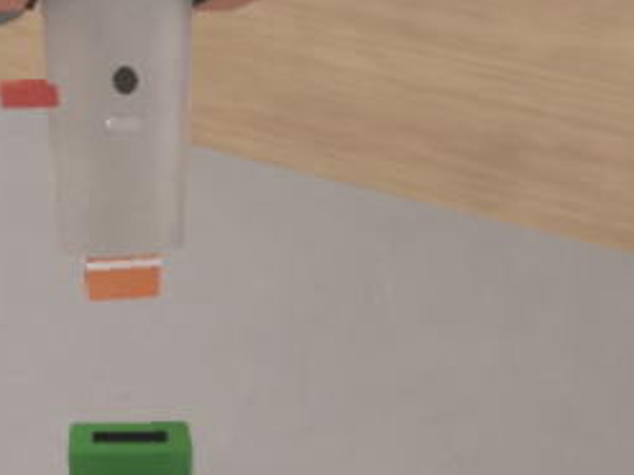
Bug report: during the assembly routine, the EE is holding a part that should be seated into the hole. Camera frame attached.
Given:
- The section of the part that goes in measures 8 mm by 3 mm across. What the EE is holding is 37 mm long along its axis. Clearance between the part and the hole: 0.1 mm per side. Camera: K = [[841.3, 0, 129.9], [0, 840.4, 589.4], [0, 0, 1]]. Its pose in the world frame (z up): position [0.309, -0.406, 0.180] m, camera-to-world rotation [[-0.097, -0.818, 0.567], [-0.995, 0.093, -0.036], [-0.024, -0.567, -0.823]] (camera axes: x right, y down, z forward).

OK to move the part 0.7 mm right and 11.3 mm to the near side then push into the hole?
Not yet. Swing the part's rear end 6° to the far side, pivoting on its leading end. Turn it 8° clockwise, as seen from its rear end. Then make that move, and guide it straight in.
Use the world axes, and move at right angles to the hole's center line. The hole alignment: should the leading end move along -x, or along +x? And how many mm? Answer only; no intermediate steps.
-x, 10.5 mm
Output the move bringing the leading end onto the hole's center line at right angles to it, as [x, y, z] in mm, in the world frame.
[-10.5, 0.1, 4.2]
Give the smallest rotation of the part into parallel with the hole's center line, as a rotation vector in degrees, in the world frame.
[1, 6, 0]
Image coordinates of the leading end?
(121, 294)
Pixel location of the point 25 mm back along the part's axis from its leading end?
(118, 30)
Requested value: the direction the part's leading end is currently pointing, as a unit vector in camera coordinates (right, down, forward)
[0.01, 0.77, 0.64]
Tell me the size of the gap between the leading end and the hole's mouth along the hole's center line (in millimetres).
12.4 mm
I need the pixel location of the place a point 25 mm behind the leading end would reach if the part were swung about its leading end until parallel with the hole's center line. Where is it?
(118, 29)
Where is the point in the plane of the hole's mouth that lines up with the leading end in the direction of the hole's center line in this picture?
(123, 399)
